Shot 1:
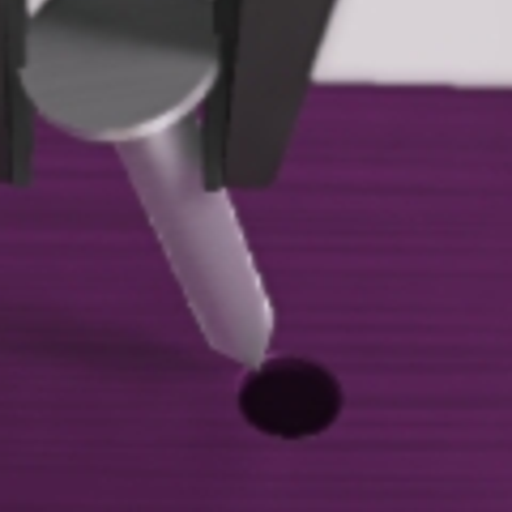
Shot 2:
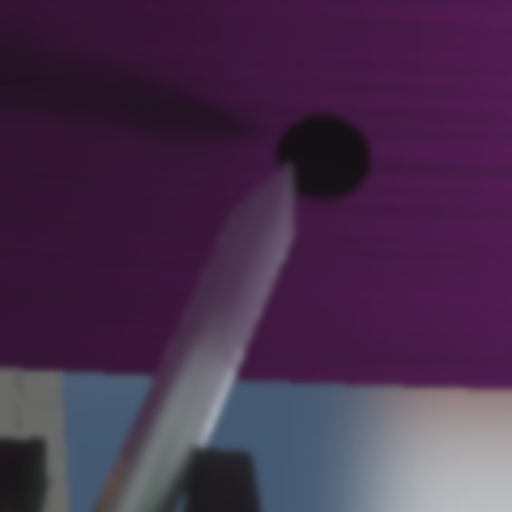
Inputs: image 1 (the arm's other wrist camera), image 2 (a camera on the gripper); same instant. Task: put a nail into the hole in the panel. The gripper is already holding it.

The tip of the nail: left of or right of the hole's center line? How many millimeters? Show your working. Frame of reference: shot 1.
Leading end at (255, 365), hole at (288, 394)
Gap along the axis ≈ 2.8 mm
Pushed straight in, it lands at (252, 387)
Its miss has a component of 36.6 px left
Scale that way ≈ 13.79 px/mm
Offset = 36.6 / 13.79 = 2.7 mm
Final answer: Left, 2.7 mm

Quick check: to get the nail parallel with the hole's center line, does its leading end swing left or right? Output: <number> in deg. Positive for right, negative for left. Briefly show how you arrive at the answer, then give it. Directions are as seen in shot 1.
Leading end at (255, 365)
30 mm back along its center line: (166, 155)
If it were straight, that would be at (293, 56)
The difference has a component of 109.8 px left
At about 17.43 px/mm, that's 109.8 / 17.43 = 6.3 mm
Its back end leans asin(6.3 / 30) = 12° that way, so its leading end points right
Final answer: -12

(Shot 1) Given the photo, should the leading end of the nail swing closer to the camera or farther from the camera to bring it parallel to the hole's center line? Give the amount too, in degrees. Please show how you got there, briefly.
Leading end at (255, 365)
30 mm back along its center line: (166, 155)
If it were straight, that would be at (293, 56)
The difference has a component of 93.9 px closer to the camera
At about 12.25 px/mm, that's 93.9 / 12.25 = 7.7 mm
Its back end leans asin(7.7 / 30) = 15° that way, so its leading end points farther from the camera
Final answer: Closer, 15 degrees

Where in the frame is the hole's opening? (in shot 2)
(321, 158)

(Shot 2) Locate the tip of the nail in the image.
(288, 166)

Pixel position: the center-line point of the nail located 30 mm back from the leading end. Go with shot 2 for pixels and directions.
(161, 450)

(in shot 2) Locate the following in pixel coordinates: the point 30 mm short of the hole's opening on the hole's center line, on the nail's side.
(320, 370)

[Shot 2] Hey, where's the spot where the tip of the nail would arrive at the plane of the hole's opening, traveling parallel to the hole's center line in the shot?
(289, 150)
